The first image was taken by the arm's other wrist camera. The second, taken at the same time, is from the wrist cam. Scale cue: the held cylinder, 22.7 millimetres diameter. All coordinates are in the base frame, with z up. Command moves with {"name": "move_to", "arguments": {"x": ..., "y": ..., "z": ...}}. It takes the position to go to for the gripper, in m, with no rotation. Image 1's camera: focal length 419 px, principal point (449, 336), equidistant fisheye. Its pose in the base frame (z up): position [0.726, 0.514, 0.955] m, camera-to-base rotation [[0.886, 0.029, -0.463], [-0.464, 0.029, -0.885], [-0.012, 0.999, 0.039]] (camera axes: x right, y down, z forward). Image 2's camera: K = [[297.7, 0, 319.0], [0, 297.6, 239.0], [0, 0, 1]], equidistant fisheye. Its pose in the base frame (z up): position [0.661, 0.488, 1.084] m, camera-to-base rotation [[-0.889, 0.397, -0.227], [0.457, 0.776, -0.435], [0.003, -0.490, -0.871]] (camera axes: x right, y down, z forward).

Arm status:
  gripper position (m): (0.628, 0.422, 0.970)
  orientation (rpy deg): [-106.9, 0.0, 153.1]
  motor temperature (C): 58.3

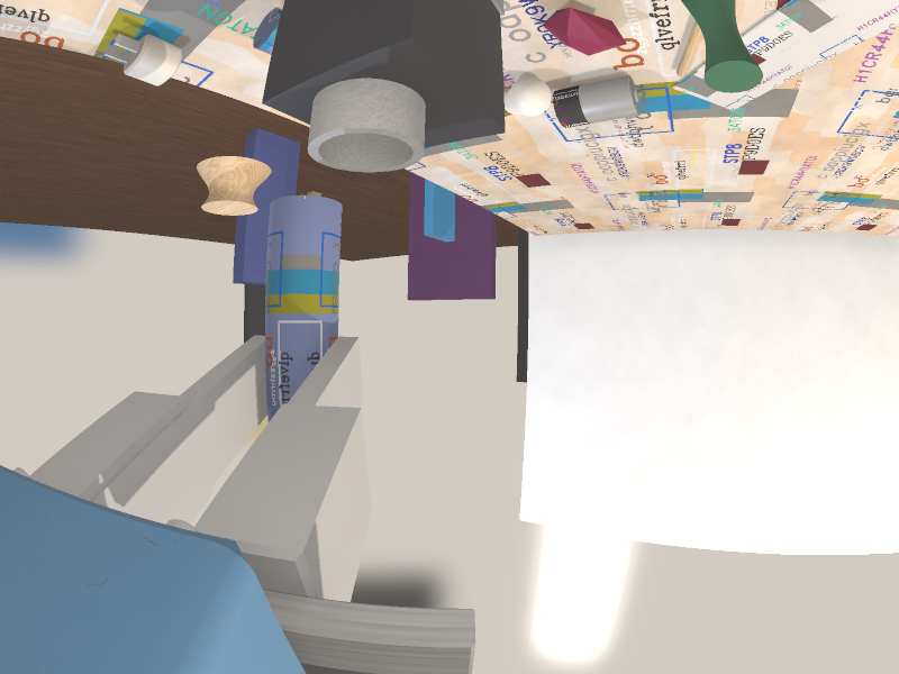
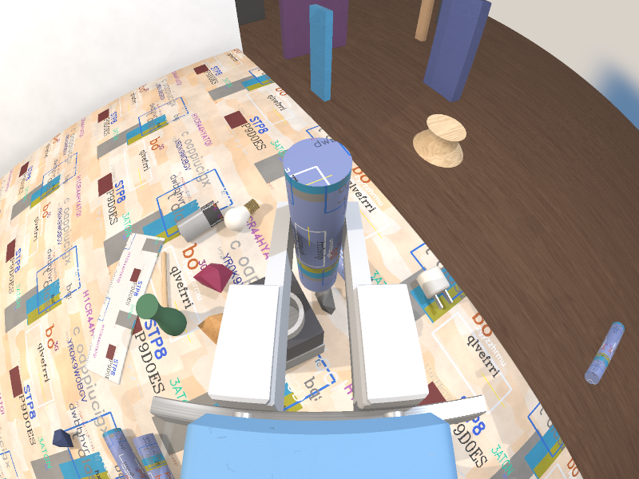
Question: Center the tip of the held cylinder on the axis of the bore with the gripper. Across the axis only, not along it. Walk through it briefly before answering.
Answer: Now at (0.628, 0.422, 0.970)
Move by (0.031, 0.009, 0.000)
x: 0.628 + 0.031 = 0.659
y: 0.422 + 0.009 = 0.431
z: 0.970 + 0.000 = 0.970
So: {"name": "move_to", "arguments": {"x": 0.659, "y": 0.431, "z": 0.970}}
